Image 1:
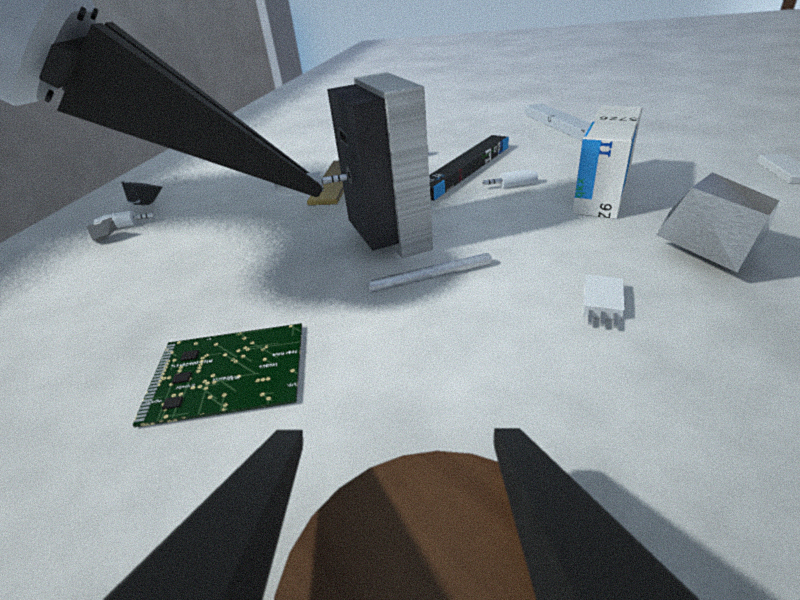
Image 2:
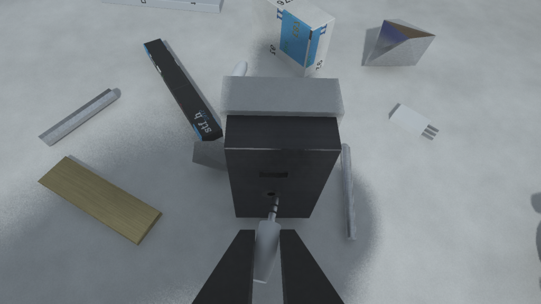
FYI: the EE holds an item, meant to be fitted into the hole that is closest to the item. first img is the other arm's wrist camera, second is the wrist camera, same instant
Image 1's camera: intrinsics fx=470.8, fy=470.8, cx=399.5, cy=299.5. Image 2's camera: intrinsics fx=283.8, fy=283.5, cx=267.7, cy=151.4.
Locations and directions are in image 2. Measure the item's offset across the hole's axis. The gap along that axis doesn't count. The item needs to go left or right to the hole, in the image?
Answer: Left

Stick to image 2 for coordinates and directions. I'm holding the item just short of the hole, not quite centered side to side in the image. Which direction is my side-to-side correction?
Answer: Leftward.

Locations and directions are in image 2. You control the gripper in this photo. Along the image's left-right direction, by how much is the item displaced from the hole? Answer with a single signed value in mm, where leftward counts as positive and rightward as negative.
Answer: -2.3 mm

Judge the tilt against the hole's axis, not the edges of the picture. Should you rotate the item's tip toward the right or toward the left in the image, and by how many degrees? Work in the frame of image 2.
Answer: Toward the left, 12°

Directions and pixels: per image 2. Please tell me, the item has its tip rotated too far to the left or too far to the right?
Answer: Too far to the right.
